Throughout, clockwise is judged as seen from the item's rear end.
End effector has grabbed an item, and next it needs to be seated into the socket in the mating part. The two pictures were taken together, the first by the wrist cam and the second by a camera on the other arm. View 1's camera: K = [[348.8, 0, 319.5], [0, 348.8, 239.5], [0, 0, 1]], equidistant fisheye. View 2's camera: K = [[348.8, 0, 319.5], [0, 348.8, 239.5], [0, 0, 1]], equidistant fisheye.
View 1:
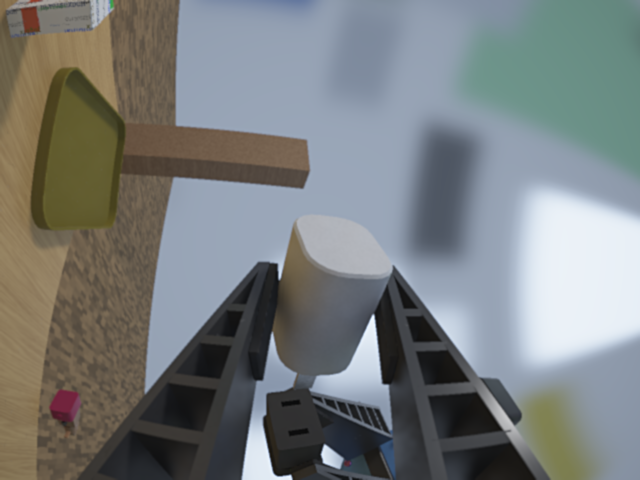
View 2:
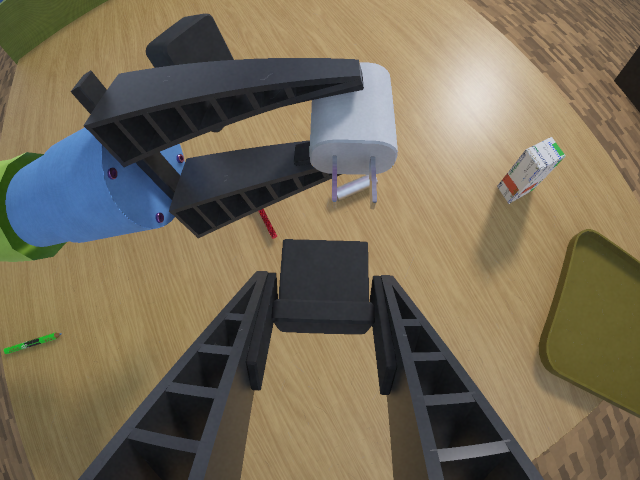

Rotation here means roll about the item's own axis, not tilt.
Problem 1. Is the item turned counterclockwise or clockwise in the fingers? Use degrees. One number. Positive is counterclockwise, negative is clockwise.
16
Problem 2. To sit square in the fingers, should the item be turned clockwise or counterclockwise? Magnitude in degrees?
16° clockwise
